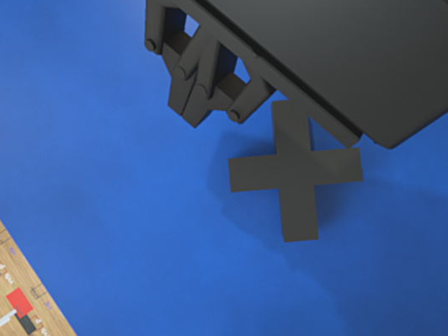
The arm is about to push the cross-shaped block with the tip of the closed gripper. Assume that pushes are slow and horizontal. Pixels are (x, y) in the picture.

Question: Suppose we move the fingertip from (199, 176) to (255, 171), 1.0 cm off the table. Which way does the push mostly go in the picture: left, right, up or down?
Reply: right

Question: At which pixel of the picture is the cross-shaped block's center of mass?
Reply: (293, 169)

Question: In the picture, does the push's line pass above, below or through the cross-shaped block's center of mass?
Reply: Through it

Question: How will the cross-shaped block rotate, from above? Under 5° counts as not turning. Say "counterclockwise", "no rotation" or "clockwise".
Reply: no rotation
